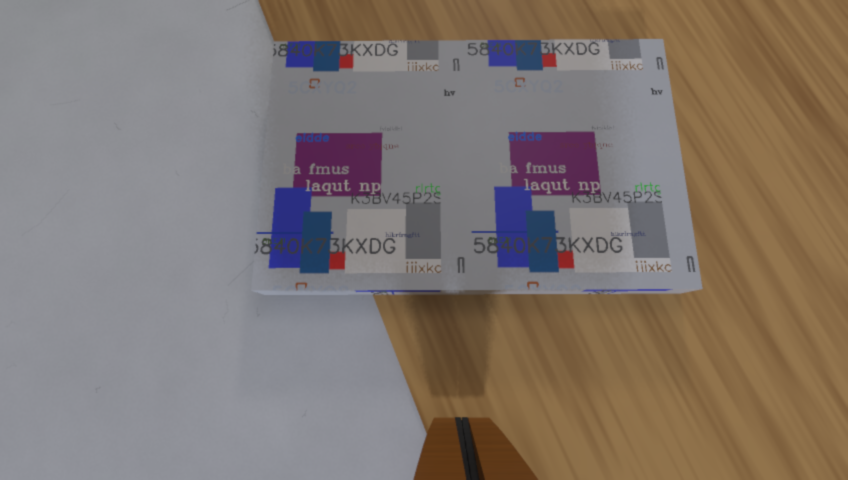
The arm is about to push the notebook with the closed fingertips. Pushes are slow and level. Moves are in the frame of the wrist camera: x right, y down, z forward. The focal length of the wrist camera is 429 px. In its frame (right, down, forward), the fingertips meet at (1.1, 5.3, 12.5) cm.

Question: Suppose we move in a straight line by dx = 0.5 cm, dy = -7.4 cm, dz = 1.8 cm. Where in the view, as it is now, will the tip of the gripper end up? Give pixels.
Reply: (471, 177)

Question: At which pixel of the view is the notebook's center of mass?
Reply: (470, 163)

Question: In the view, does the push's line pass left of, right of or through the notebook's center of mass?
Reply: Through it

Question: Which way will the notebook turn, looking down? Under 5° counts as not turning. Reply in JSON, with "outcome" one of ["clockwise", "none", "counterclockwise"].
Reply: {"outcome": "none"}
